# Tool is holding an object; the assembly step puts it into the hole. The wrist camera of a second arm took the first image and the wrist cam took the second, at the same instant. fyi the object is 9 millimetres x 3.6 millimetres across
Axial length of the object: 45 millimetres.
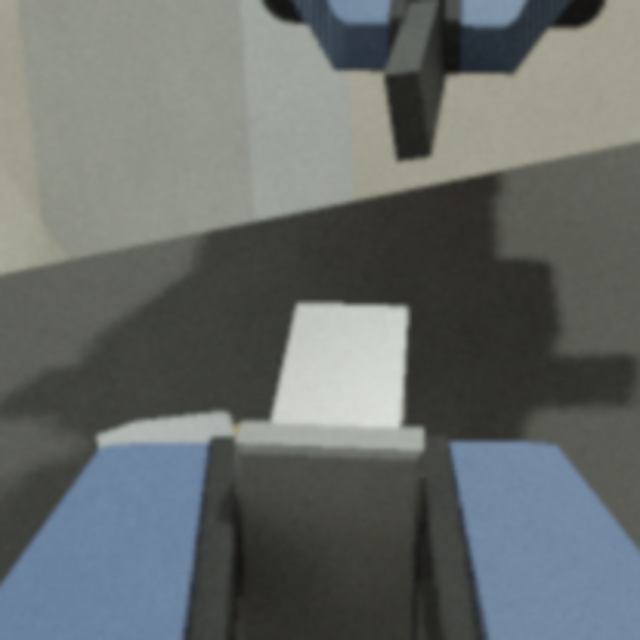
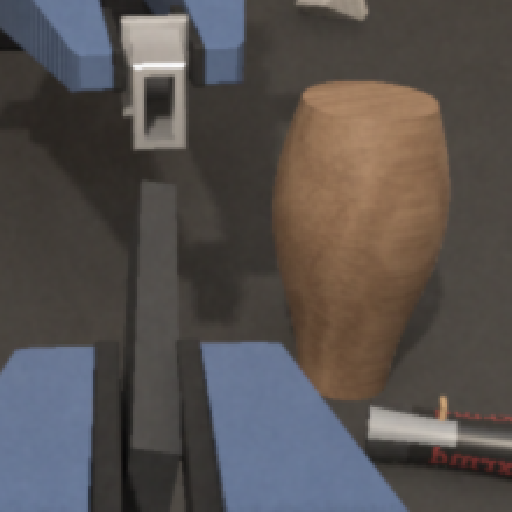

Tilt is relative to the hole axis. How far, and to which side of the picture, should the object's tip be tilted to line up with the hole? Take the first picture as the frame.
2° to the right
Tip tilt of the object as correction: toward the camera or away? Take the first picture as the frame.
As correction, the tip should be tilted 4° away from the camera.
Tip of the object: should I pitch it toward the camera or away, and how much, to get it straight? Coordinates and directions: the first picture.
Away, 4°
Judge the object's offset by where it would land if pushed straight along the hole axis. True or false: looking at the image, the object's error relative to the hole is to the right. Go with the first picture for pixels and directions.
True
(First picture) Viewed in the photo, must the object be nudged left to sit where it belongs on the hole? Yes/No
Yes
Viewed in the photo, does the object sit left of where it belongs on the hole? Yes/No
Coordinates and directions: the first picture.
No
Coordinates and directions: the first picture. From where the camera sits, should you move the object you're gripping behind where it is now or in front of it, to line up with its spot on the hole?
Behind
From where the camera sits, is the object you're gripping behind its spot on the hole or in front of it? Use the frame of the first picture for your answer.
In front
